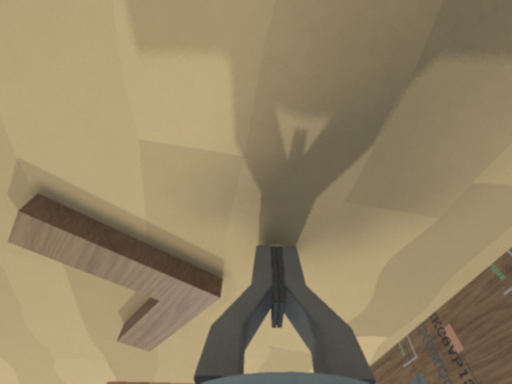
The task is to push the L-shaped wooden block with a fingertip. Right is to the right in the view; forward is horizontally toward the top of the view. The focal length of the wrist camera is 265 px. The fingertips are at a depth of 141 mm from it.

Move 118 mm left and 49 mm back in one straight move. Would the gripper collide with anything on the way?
Yes

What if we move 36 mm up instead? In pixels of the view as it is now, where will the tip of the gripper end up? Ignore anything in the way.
(278, 329)
